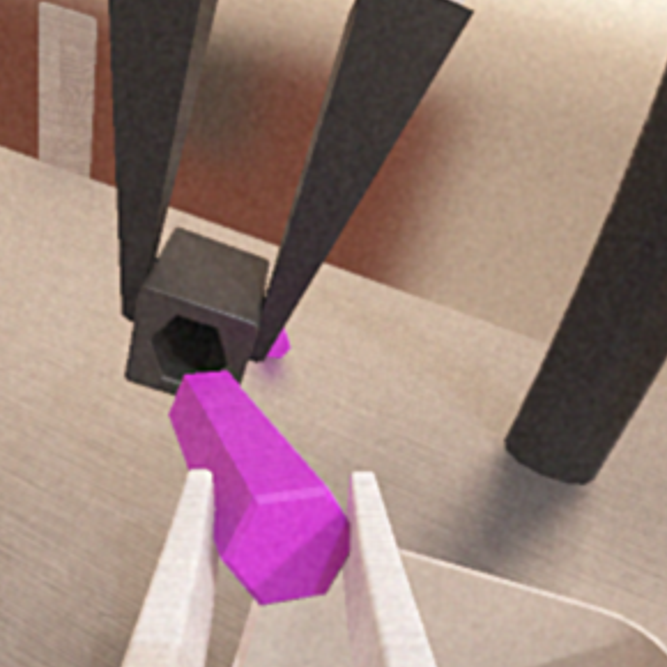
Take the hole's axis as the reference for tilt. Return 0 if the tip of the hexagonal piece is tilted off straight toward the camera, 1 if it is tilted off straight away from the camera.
1
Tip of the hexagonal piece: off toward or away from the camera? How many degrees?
Away, 21°
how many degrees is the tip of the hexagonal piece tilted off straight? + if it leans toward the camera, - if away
-21°
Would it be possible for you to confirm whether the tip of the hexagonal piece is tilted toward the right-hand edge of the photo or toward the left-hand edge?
It is tilted toward the left-hand edge.
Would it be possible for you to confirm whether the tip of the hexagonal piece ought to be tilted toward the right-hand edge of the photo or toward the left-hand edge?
It ought to be tilted toward the right-hand edge.
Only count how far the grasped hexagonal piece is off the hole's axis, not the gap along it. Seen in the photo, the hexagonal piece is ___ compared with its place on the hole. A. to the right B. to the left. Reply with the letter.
A
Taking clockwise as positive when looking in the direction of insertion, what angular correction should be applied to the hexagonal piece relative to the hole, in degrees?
19°
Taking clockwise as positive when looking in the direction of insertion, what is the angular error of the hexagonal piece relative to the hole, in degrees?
-19°
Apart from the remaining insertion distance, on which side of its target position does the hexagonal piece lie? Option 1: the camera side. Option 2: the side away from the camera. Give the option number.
2
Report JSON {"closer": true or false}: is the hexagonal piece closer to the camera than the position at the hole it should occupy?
{"closer": false}
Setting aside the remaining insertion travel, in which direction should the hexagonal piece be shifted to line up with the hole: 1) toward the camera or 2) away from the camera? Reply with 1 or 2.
1
